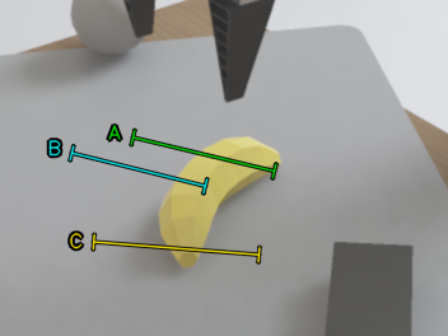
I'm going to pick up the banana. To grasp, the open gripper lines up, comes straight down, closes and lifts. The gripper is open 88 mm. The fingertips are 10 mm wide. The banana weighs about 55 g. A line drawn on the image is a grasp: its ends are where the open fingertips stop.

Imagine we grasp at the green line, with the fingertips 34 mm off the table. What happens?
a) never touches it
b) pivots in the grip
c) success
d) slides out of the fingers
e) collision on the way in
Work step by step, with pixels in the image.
Open fingertips: [133, 137] and [274, 171]
Way in: clear.
Between the pads: nothing. They close 7 mm short of it.
Answer: a
